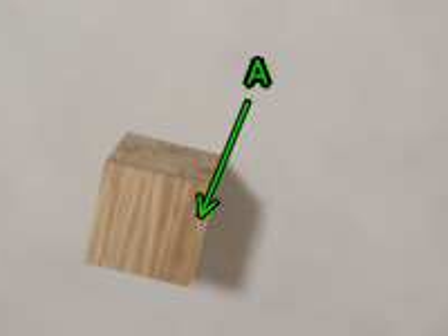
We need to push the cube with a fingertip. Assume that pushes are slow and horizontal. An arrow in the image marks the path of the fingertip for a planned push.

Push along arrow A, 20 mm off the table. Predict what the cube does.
It slides, and turns clockwise by about 40° (seen from above).
